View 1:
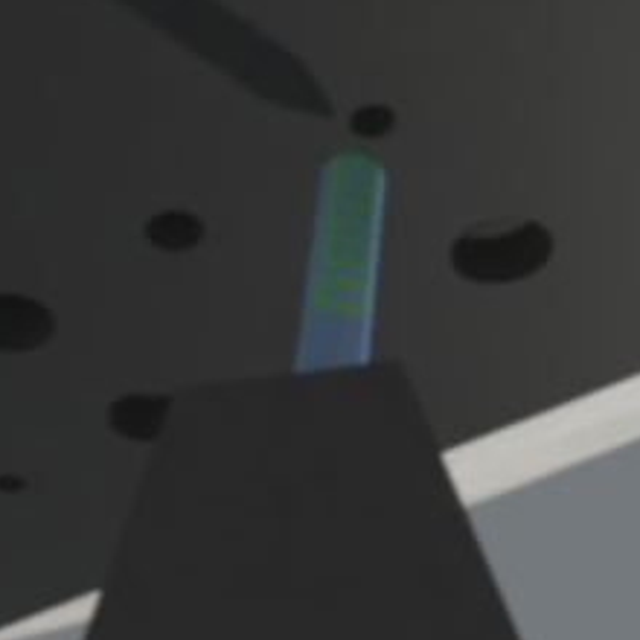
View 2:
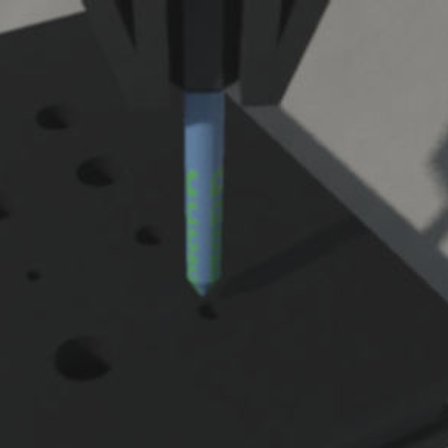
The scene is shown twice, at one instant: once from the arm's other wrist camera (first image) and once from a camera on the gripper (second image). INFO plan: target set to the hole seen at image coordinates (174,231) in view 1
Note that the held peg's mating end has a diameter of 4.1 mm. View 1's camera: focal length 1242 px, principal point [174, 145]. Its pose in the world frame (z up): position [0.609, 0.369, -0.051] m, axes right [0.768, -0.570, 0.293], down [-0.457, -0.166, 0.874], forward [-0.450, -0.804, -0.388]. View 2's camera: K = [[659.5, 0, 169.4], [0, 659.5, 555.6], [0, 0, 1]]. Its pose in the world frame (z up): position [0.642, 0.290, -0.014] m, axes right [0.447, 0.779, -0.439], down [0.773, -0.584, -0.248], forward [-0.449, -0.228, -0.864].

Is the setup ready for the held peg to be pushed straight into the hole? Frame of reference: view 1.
No. Swing the held peg's back end 10.5° to the right, pivoting on its tip. Move the held peg 13.3 mm to the left and 9.0 mm away from the viewer. Then slide it straight in.
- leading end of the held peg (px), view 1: [356, 149]
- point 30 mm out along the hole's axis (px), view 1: [173, 619]
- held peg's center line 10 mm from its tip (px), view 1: [342, 264]
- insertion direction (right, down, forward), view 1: [0.00, -0.70, 0.71]
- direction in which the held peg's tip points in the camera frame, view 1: [0.18, -0.72, 0.67]
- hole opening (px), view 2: [150, 235]
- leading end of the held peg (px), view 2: [203, 293]
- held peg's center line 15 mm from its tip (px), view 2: [204, 165]
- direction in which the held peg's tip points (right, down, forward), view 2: [0.04, 0.64, 0.77]
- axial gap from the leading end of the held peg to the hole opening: 1.6 mm
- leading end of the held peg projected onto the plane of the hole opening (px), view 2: [203, 303]
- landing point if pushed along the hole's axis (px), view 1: [354, 133]
